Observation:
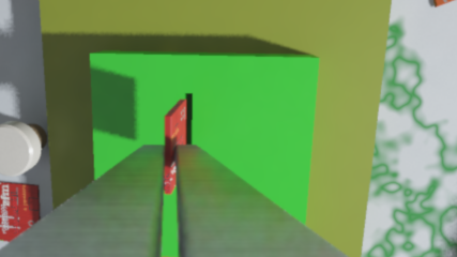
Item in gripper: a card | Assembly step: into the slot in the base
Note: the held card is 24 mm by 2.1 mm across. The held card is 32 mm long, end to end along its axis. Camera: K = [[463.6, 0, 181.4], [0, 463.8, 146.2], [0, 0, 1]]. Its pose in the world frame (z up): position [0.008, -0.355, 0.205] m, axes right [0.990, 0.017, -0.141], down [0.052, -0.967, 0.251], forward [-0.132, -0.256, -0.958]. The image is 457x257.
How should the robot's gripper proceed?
It's lined up and straight, so guide it straight in.

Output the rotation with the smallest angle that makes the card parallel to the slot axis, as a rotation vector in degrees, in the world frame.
[0, 0, 0]

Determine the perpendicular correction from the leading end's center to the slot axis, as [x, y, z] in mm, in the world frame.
[0.1, -0.4, 0.0]

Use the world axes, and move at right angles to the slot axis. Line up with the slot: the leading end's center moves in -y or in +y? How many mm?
-y, 0.4 mm

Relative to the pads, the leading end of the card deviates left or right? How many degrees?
right, 9°
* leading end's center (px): (182, 131)
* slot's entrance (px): (188, 125)
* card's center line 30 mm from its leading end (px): (169, 154)
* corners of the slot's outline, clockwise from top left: (184, 92), (192, 93), (191, 156), (183, 156)
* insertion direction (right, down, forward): [0.14, -0.25, 0.96]
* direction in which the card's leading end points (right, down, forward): [0.14, -0.25, 0.96]

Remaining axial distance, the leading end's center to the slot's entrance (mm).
Can't tell exactly from nearly end-on: roughly 0 to 18 mm. A look from the side would help.
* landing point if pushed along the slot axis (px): (187, 124)
